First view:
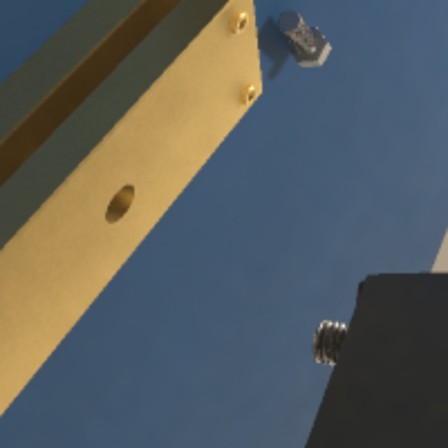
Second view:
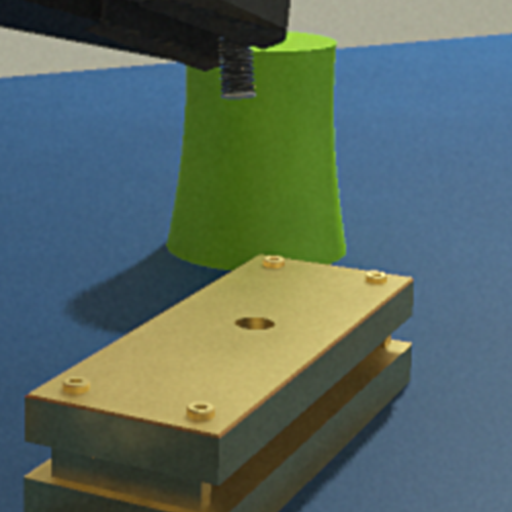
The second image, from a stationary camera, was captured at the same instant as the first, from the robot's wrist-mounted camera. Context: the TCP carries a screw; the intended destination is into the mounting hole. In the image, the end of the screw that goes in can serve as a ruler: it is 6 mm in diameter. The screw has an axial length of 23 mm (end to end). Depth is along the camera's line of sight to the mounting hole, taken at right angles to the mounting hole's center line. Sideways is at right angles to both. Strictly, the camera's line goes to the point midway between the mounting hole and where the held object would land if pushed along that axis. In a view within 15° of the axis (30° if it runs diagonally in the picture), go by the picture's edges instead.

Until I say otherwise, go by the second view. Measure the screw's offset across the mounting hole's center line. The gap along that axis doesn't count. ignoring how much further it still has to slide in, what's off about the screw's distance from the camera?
it's too close

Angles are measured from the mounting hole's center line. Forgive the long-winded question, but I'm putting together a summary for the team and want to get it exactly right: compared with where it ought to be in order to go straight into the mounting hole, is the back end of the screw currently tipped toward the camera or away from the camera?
Away

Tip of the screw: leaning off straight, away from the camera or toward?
Toward

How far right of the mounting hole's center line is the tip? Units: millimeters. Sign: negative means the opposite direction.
-4

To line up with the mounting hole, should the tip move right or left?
right

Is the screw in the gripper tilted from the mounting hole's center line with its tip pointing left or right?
right
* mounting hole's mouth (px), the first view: (120, 204)
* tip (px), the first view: (319, 340)
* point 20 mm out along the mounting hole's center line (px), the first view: (225, 262)
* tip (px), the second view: (238, 97)
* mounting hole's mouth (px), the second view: (254, 323)
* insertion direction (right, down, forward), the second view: [-0.02, 0.99, 0.10]
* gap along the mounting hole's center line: 39 mm
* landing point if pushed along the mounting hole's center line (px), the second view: (233, 328)
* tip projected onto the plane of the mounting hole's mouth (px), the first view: (100, 216)
